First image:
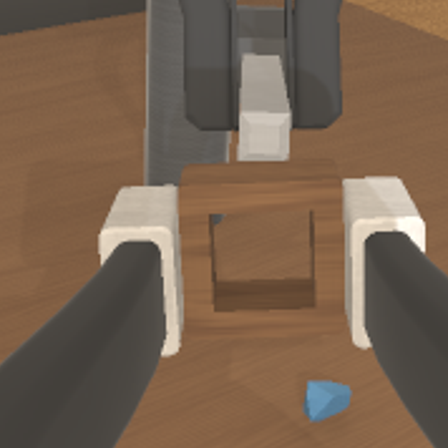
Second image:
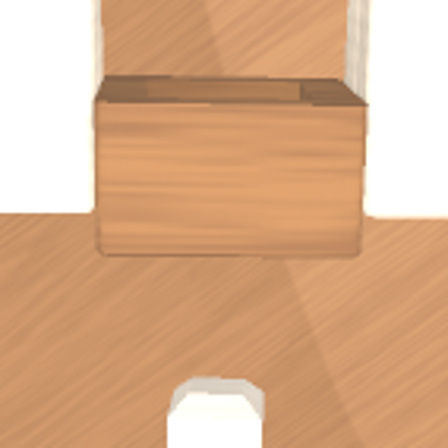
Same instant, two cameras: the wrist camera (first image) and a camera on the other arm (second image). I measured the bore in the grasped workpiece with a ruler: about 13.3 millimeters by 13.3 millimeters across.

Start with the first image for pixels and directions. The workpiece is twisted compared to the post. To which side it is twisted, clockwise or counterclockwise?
Counterclockwise
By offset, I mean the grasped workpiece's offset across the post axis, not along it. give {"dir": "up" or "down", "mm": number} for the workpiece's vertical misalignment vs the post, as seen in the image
{"dir": "down", "mm": 11.2}
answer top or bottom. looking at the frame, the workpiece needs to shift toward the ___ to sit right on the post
top
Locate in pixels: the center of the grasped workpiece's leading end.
(261, 234)
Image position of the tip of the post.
(264, 139)
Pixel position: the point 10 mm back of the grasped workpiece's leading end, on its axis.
(262, 257)
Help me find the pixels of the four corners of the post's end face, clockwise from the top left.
(250, 124), (279, 125), (278, 154), (248, 153)
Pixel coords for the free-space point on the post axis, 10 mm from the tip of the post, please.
(265, 155)
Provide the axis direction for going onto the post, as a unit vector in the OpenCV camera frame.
[-0.02, -0.26, 0.97]
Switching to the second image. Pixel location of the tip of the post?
(217, 386)
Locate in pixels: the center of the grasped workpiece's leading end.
(224, 231)
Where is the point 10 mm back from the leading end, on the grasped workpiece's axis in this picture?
(226, 112)
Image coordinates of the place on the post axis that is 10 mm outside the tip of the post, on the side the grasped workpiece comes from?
(218, 265)
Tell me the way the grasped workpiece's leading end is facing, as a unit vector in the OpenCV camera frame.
[-0.02, 0.92, 0.39]
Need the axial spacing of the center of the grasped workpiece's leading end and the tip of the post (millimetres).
10.4
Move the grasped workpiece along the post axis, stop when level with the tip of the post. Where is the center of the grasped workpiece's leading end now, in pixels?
(223, 348)
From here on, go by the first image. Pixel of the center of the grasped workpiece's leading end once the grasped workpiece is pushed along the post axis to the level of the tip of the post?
(261, 213)
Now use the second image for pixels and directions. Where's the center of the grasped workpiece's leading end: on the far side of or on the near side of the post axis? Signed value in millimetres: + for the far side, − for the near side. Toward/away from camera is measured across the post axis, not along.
11.2
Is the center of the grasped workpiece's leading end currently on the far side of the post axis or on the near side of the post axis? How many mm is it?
11.2 mm to the far side
